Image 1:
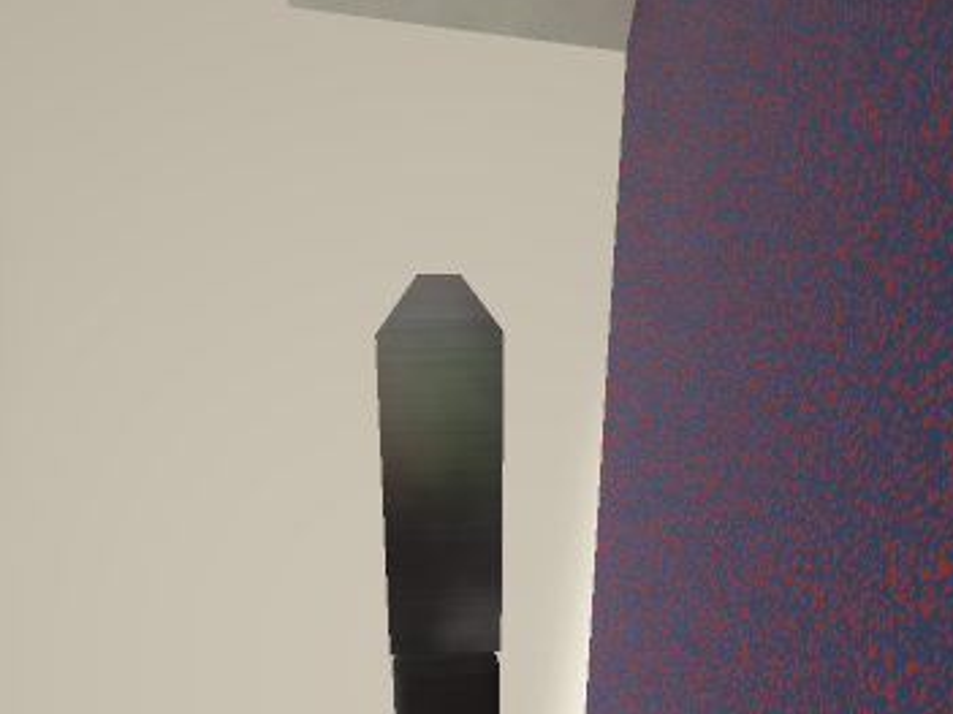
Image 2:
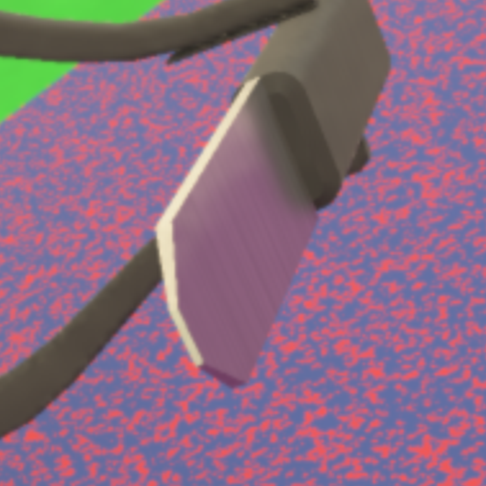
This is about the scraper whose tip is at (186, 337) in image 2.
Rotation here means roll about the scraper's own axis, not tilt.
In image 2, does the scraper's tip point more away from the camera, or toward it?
toward
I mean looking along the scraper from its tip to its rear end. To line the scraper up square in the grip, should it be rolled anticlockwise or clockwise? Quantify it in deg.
3° clockwise
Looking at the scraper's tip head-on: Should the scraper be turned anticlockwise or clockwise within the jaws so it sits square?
clockwise
